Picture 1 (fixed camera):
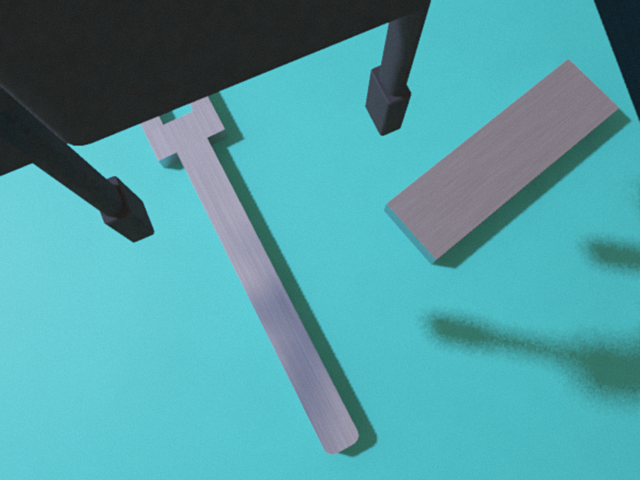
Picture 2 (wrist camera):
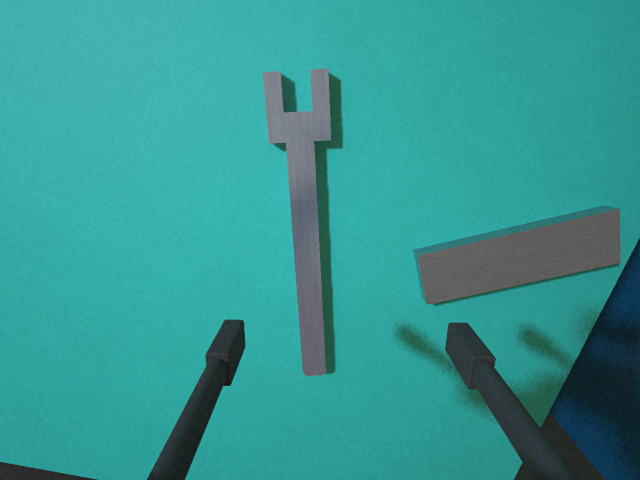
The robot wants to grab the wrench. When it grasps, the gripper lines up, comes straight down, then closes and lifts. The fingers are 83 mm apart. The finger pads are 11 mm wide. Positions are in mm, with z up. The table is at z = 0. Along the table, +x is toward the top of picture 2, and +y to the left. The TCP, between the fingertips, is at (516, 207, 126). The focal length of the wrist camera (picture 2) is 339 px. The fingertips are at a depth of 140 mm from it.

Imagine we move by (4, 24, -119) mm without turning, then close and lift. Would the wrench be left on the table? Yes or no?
No
